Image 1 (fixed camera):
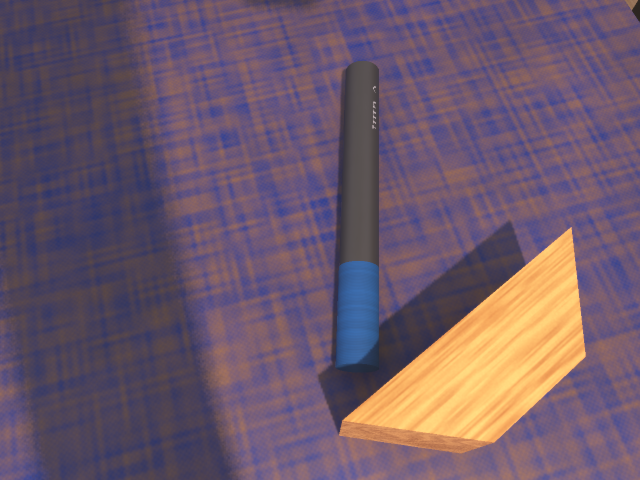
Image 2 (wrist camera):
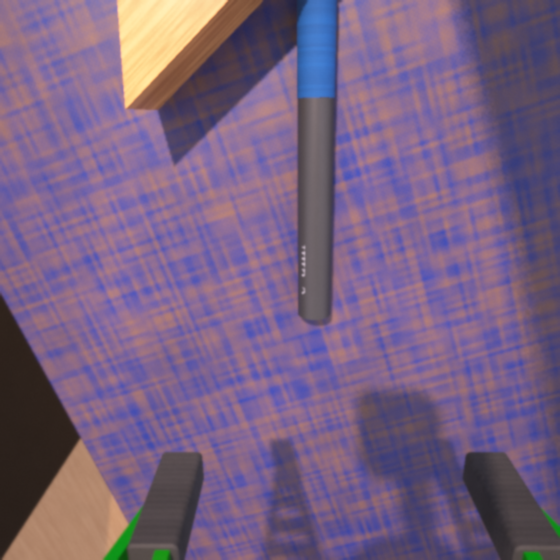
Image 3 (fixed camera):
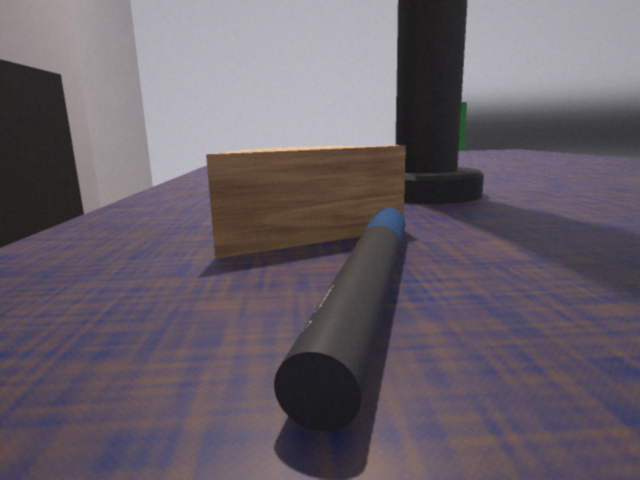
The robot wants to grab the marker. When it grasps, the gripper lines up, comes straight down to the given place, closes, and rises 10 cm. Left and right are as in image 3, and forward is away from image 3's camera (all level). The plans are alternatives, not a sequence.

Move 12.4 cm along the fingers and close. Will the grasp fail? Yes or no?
No

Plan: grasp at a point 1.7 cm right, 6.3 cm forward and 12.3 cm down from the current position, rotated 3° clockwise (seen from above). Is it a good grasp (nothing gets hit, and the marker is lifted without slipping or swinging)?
Yes.

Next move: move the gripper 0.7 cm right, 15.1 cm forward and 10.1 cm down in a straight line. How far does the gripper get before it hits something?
About 14.9 cm

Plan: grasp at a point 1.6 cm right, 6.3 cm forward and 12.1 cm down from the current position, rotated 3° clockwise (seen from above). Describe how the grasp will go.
It's held firmly, and lifts cleanly.

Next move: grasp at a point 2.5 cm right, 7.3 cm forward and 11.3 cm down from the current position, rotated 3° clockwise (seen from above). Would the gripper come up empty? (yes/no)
yes

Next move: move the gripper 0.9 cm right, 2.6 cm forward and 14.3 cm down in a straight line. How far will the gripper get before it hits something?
About 13.0 cm

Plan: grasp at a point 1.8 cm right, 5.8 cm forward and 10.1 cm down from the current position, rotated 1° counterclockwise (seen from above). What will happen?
The fingers miss it, and close on air.

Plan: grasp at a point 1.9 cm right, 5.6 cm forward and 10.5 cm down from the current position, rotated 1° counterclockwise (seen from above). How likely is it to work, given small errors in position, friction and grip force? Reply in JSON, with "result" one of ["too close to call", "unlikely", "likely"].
{"result": "unlikely"}

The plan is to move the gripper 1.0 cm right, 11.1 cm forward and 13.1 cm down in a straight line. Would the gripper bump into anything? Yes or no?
Yes
